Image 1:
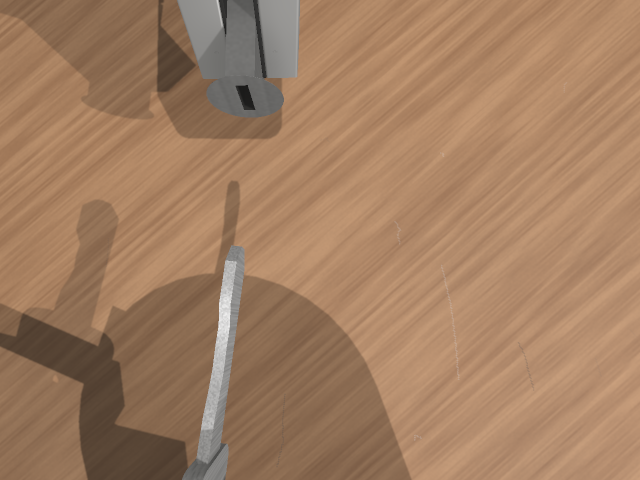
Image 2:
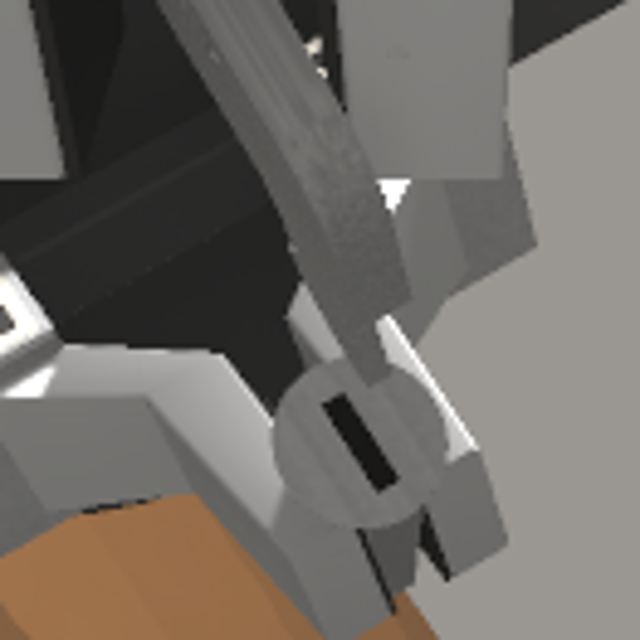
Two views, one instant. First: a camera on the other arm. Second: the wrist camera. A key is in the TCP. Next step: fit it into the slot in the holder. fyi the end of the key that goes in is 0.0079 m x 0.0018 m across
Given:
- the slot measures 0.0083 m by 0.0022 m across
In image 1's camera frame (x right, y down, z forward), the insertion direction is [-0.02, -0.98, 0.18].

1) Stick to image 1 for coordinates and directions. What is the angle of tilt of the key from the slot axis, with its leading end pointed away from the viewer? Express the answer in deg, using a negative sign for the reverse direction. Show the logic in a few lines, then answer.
Leading end at (237, 247)
30 mm back along its center line: (212, 430)
If it were straight, that would be at (233, 432)
The difference has a component of 1.4 px away from the viewer
At about 1.59 px/mm, that's 1.4 / 1.59 = 0.9 mm
Its back end leans asin(0.9 / 30) = 2° that way, so its leading end points toward the viewer
=> -2
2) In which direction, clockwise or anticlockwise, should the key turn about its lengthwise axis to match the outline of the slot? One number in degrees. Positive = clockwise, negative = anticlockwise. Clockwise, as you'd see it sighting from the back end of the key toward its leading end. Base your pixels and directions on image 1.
-1
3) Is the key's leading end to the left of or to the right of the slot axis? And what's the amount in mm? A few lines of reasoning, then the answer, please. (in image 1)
Leading end at (237, 247), slot at (245, 98)
Gap along the axis ≈ 27.6 mm
Pushed straight in, it lands at (241, 100)
Its miss has a component of 4.7 px to the left
Scale that way ≈ 5.56 px/mm
Offset = 4.7 / 5.56 = 0.8 mm
=> Left, 0.8 mm
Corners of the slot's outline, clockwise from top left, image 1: (235, 85), (247, 84), (255, 109), (244, 110)
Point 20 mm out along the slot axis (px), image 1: (243, 203)
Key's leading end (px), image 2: (352, 340)
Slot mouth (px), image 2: (360, 442)
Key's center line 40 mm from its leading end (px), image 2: (260, 99)
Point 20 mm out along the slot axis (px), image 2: (359, 359)
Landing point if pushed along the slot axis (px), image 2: (355, 458)
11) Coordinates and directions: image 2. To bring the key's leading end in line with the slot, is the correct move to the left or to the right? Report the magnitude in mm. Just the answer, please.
Right, 0.4 mm
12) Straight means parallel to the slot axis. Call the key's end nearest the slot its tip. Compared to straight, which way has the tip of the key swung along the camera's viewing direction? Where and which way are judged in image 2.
Away from the camera
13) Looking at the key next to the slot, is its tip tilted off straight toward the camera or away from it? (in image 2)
Its tip is tilted off away from the camera.
